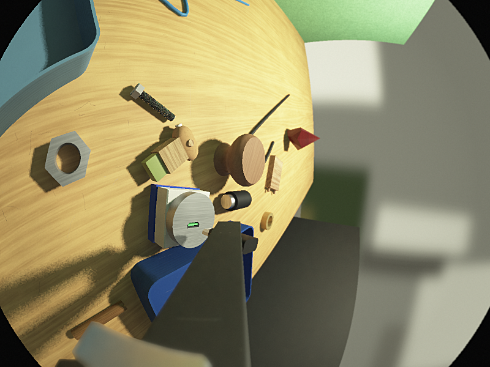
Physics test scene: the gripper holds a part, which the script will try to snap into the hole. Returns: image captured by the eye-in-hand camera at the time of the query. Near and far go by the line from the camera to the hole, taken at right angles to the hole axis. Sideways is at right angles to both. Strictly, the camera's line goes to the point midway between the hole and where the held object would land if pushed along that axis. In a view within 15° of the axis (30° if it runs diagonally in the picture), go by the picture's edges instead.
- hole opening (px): [193, 224]
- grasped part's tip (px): [208, 230]
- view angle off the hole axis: 45 deg
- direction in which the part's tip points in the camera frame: [-0.85, -0.11, 0.52]
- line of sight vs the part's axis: 50 deg
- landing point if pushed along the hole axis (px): [193, 225]
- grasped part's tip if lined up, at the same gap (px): [208, 230]
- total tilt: 0 deg
